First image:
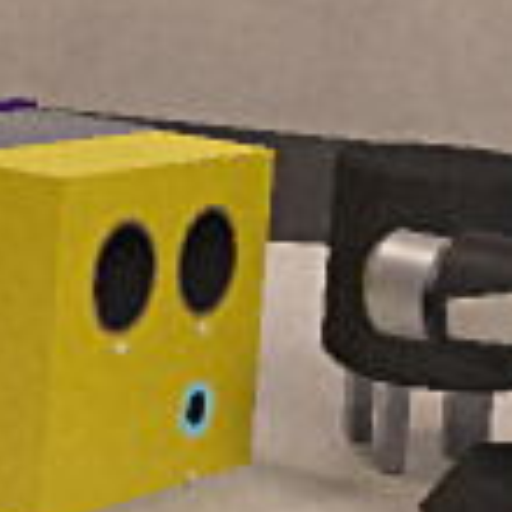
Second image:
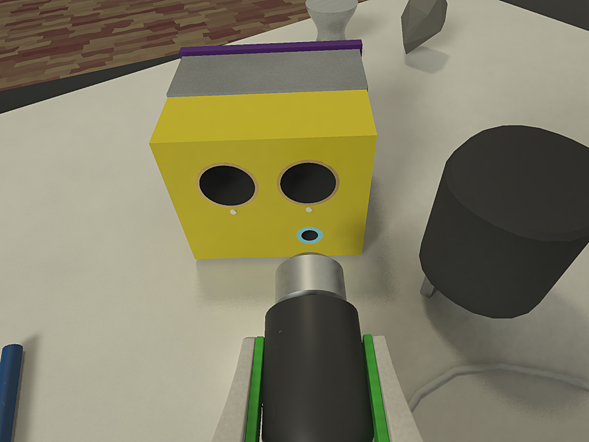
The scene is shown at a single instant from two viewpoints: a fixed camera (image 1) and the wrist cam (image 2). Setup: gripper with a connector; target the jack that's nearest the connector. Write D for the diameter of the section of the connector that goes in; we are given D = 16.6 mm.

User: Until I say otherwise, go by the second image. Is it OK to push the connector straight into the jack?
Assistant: No. Move the connector 2.6 mm away from the viewer. Then push it straight in.
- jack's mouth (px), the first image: (207,261)
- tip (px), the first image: (379,278)
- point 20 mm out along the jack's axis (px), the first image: (312,281)
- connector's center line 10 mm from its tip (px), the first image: (436,290)
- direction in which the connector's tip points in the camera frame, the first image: [-0.80, -0.11, 0.60]
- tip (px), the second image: (308,265)
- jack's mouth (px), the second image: (308,184)
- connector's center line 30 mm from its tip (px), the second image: (315,393)
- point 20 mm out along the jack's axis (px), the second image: (309,234)
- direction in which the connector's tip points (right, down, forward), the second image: [-0.03, -0.76, 0.65]
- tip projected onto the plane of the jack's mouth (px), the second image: (306,177)
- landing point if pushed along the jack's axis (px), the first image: (207,245)
